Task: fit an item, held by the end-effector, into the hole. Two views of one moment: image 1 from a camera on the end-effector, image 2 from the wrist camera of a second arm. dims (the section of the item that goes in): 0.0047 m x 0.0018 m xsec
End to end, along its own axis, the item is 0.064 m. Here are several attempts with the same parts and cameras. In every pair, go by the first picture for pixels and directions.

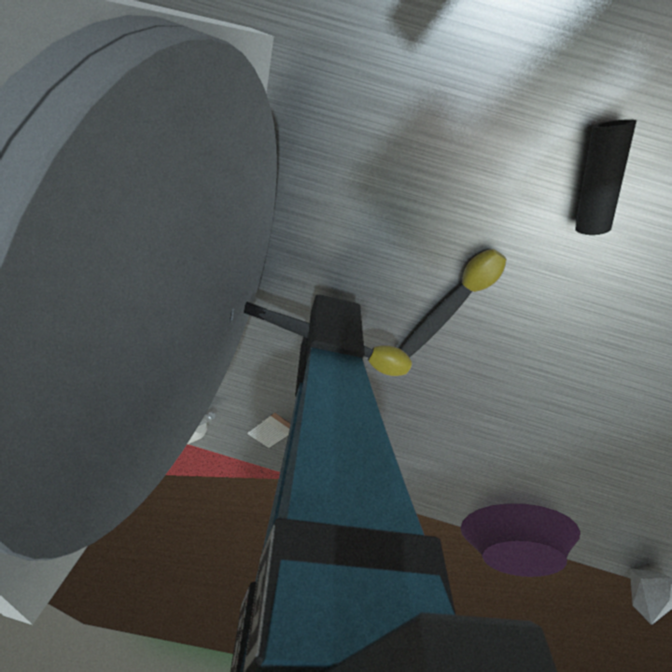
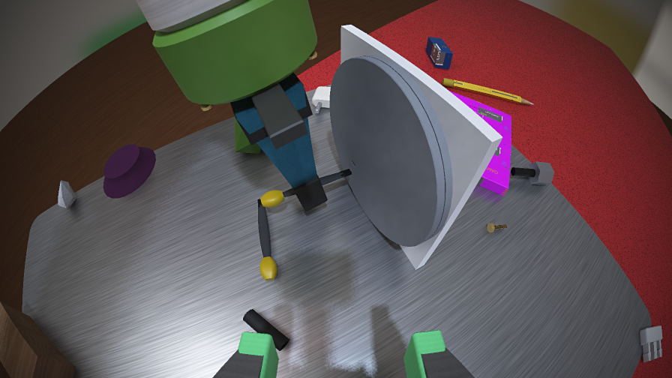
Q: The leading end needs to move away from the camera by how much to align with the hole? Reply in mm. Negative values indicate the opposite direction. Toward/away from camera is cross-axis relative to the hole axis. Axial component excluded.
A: -4.8
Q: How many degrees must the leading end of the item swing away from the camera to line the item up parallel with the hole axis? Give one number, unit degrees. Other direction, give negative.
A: 4
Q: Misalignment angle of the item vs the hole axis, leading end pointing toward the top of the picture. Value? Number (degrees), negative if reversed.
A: 1
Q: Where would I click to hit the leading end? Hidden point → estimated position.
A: x=244, y=307
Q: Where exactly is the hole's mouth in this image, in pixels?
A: x=231, y=315
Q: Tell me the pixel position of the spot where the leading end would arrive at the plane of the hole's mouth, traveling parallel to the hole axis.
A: x=239, y=305

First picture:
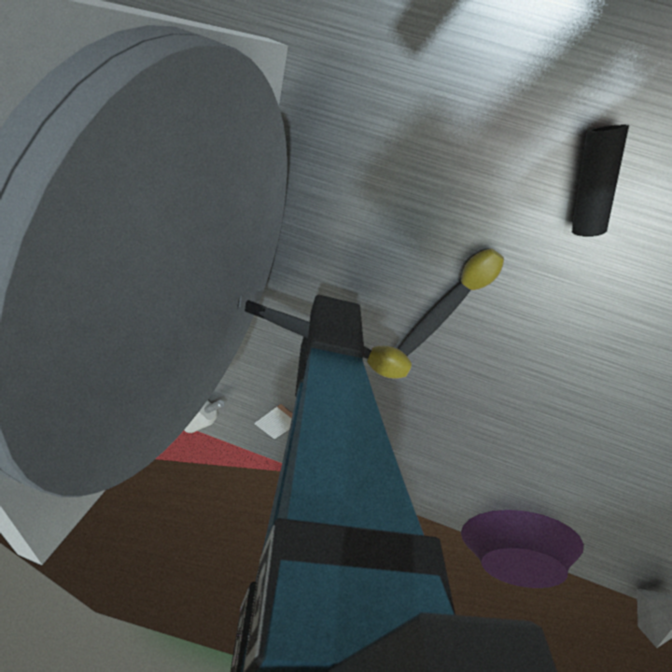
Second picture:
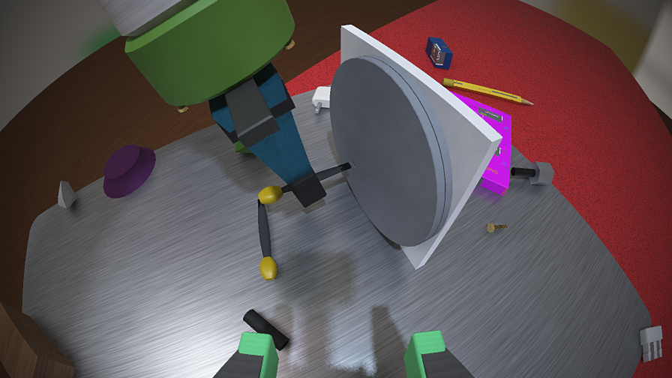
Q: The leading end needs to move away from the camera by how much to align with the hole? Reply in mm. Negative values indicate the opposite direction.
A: -0.3
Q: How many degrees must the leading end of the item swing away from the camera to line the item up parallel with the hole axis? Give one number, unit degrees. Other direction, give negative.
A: 0
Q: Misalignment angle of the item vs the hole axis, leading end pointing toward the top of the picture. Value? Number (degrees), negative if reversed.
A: 0
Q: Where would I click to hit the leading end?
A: x=246, y=305
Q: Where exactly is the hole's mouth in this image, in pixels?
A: x=239, y=302
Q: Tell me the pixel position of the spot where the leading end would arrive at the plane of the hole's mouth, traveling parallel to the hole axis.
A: x=239, y=302

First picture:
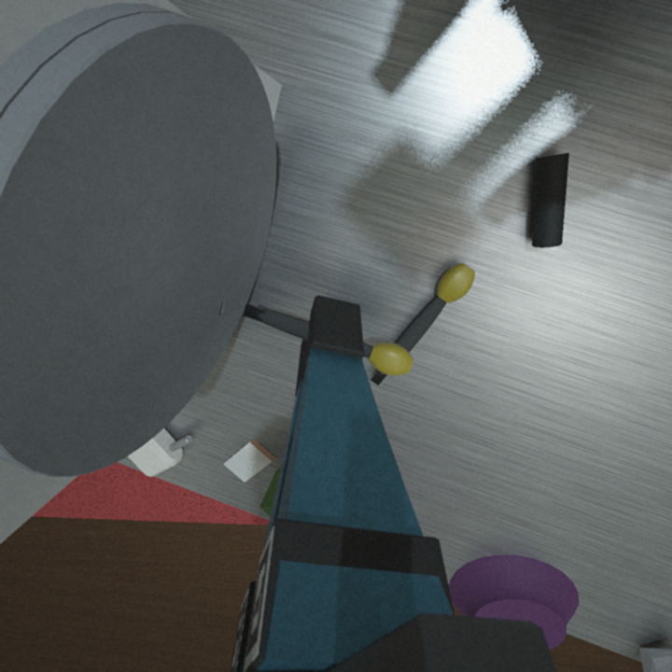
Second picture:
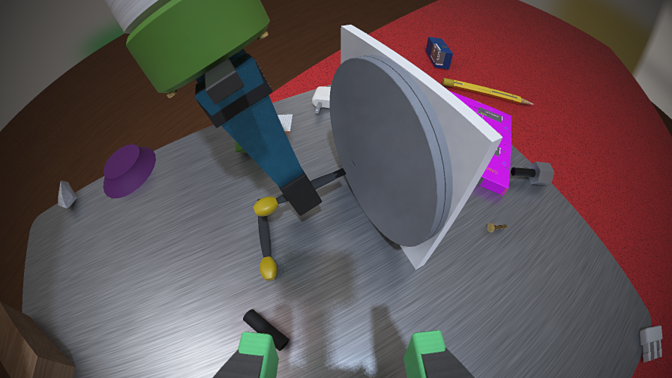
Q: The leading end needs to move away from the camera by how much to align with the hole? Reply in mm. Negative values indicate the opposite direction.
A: 0.3
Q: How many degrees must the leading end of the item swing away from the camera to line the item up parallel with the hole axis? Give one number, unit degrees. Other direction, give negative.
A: 2
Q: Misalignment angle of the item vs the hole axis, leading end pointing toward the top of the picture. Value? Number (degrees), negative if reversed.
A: -3
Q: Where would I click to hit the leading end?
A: x=244, y=309
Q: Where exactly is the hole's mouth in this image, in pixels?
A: x=222, y=308
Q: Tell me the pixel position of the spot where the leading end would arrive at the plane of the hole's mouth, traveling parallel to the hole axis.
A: x=224, y=301

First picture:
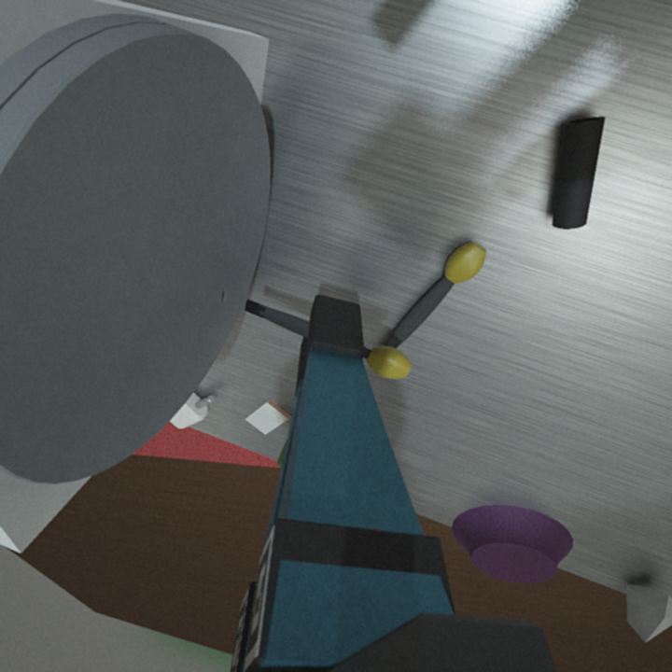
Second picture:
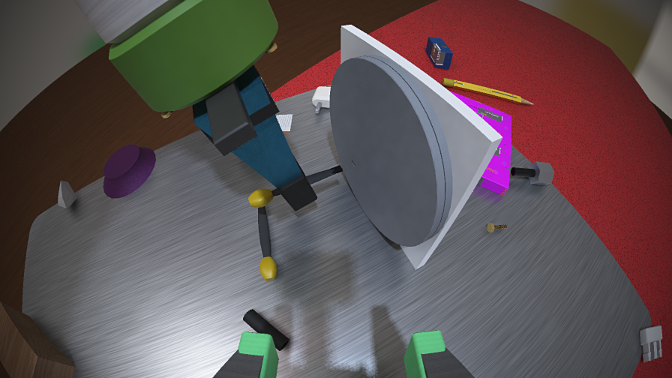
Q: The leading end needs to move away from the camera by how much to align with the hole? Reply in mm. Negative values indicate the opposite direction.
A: 0.0
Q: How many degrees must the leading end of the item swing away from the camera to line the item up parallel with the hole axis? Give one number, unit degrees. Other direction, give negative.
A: 0
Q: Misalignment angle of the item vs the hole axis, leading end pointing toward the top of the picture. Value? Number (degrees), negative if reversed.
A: 0
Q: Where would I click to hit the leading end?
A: x=246, y=305
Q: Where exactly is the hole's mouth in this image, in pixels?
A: x=223, y=295
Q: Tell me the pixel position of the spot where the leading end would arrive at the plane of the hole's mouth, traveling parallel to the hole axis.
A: x=223, y=295

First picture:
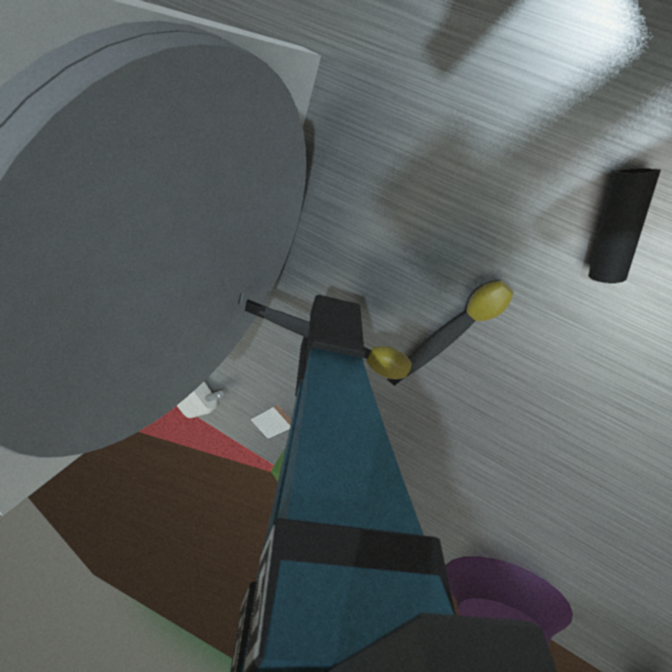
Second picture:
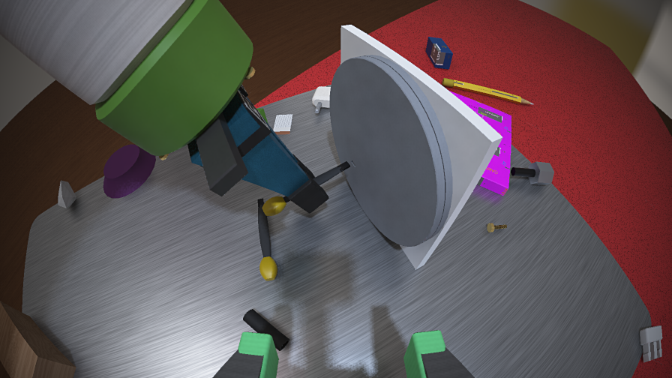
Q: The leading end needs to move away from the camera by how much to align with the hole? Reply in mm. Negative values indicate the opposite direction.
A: 1.2
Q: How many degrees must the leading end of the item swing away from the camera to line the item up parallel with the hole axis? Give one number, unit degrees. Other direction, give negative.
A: 5
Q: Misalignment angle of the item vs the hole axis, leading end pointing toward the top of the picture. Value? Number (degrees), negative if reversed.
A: -9
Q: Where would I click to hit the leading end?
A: x=246, y=305
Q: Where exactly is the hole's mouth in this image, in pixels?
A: x=240, y=298
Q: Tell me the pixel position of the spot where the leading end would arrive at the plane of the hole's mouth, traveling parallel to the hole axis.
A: x=238, y=299

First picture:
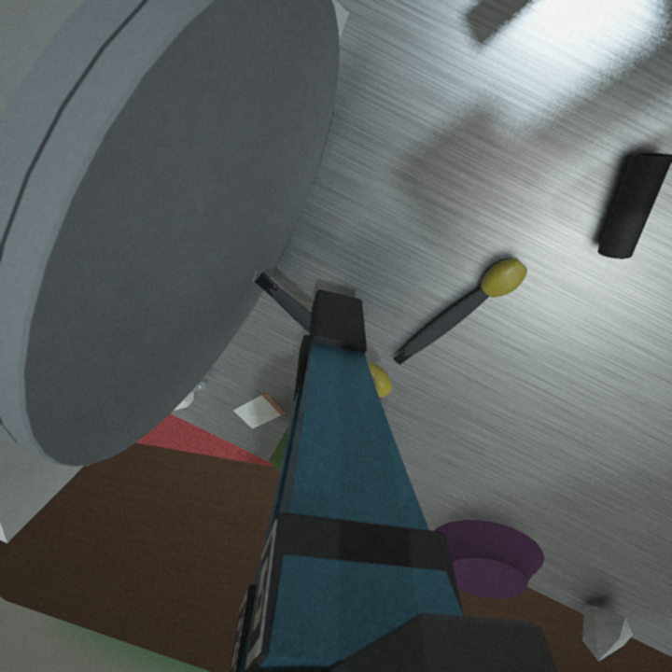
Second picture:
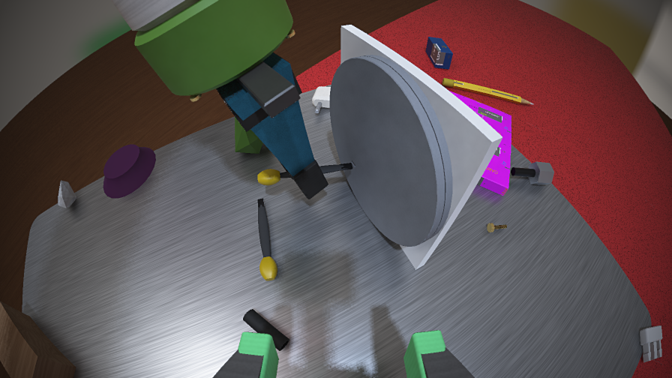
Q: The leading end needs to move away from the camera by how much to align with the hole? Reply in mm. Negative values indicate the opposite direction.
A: -1.3
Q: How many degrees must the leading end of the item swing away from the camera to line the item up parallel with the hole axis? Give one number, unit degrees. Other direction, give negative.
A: 9
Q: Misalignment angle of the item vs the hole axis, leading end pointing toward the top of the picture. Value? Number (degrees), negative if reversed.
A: 13
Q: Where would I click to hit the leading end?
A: x=258, y=276
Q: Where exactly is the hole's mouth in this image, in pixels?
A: x=253, y=277
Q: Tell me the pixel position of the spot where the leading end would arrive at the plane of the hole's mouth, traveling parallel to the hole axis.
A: x=255, y=275
